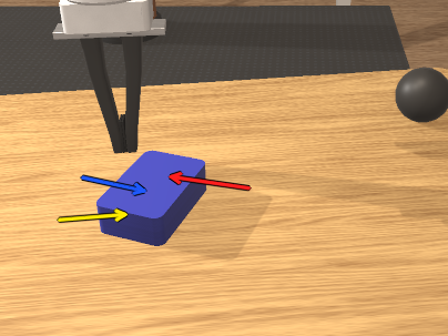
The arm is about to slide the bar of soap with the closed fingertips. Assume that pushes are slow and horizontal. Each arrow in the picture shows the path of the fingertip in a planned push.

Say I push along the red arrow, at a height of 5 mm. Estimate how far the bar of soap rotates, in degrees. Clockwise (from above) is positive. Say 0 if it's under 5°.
-36
